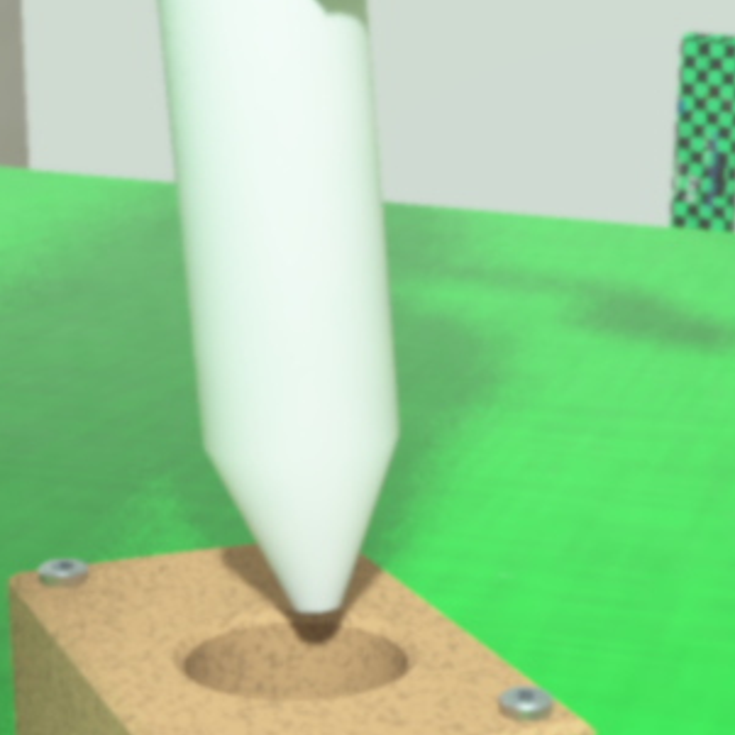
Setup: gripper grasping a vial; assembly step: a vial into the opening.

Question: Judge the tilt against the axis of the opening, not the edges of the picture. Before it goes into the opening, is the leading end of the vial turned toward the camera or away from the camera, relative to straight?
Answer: toward
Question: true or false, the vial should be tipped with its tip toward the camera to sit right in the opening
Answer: false
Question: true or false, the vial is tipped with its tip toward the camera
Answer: true
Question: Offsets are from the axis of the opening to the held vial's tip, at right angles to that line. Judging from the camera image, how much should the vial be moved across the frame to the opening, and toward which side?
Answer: 2 mm toward the left
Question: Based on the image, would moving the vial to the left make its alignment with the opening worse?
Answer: No
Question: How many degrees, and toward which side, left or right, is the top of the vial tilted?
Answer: 5 degrees, left
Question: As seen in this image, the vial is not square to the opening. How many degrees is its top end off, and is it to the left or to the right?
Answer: 5 degrees, to the left
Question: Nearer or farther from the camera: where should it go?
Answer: nearer
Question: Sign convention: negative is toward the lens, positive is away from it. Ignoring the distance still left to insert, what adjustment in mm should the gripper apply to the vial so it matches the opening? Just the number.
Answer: -7
